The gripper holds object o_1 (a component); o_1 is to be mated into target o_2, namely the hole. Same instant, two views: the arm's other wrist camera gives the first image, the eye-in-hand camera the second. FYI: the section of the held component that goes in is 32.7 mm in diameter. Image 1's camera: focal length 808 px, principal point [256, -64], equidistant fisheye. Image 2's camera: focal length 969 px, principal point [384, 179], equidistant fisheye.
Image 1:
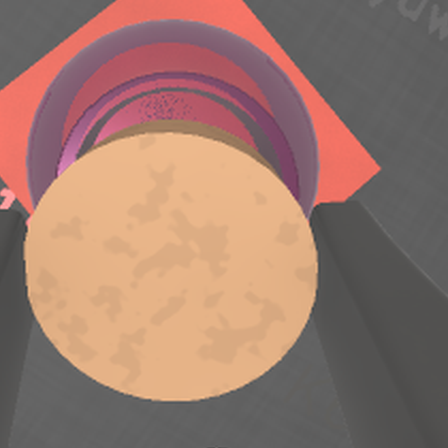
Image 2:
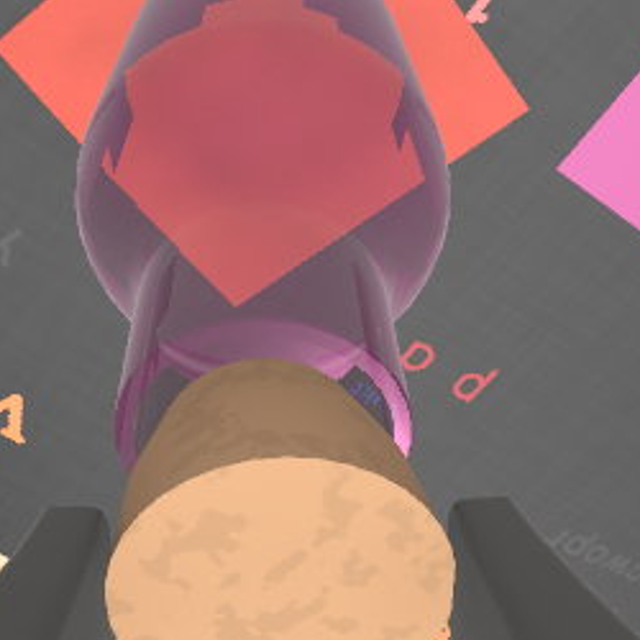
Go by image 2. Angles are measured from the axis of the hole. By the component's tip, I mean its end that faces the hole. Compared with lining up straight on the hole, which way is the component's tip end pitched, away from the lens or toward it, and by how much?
Away from the lens, 10°

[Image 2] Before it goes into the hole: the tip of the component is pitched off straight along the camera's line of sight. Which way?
Away from the lens

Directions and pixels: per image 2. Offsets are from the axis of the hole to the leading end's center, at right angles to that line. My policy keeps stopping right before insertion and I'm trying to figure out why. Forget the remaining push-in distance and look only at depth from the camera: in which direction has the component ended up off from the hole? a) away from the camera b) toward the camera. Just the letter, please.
b

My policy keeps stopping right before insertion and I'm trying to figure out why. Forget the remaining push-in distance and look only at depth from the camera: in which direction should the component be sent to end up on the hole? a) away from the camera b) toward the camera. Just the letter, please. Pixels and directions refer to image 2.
a

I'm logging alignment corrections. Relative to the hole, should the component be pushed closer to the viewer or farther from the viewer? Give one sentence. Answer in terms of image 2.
It should be pushed farther from the viewer.

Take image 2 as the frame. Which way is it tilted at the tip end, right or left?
left
